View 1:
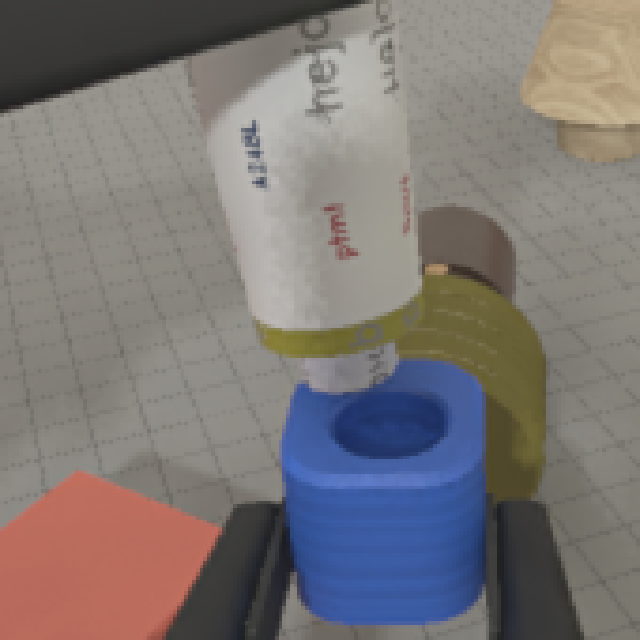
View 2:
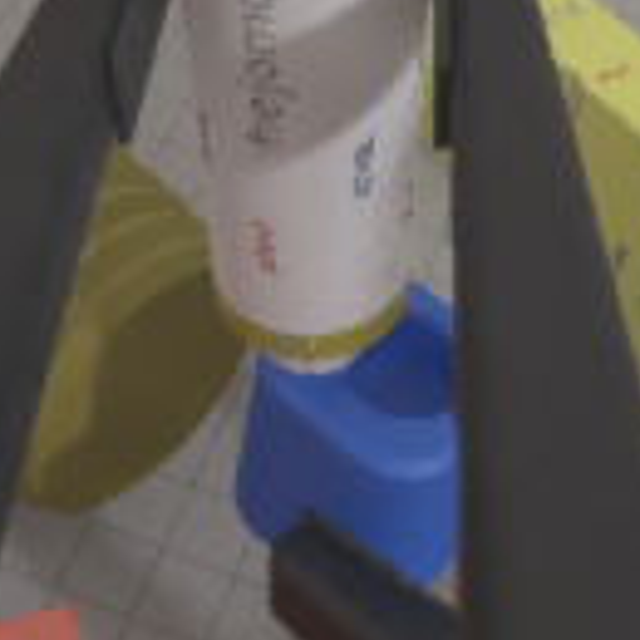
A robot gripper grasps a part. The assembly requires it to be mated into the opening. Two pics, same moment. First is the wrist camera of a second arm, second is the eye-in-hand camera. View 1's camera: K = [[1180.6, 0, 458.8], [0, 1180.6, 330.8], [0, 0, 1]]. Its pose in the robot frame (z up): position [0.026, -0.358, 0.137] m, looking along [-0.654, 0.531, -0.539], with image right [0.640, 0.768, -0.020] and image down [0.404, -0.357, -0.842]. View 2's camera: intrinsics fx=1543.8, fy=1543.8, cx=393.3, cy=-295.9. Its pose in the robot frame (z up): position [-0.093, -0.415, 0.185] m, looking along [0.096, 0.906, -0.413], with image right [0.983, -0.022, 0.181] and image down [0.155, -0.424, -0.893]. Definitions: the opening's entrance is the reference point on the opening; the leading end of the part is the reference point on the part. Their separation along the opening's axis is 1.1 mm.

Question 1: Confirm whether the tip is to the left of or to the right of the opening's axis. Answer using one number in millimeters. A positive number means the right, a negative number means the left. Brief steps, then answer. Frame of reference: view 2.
Tip at (314, 332), opening at (405, 361)
Gap along the axis ≈ 1.1 mm
Pushed straight in, it lands at (312, 339)
Its miss has a component of 95.3 px to the left
Scale that way ≈ 9.38 px/mm
Offset = 95.3 / 9.38 = 10.2 mm
Answer: -10.2
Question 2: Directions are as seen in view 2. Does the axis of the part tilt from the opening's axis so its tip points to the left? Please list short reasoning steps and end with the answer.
Tip at (314, 332)
30 mm back along its center line: (308, 105)
If it were straight, that would be at (360, 110)
The difference has a component of 51.5 px to the left
At about 10.11 px/mm, that's 51.5 / 10.11 = 5.1 mm
Its back end leans asin(5.1 / 30) = 10° that way, so its tip points to the right
Answer: no
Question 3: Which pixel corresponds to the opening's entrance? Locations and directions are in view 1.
(389, 420)
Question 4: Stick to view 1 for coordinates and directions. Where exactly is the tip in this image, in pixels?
(349, 371)
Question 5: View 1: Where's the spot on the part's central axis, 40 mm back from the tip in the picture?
(291, 42)
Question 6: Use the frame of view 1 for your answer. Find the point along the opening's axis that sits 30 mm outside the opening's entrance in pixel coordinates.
(375, 185)
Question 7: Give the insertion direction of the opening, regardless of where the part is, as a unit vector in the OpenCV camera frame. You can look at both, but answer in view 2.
[-0.17, 0.90, 0.41]
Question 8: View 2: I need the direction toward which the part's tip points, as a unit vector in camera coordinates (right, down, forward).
[0.00, 0.91, 0.41]
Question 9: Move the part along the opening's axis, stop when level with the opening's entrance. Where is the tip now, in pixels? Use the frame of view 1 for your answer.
(350, 378)
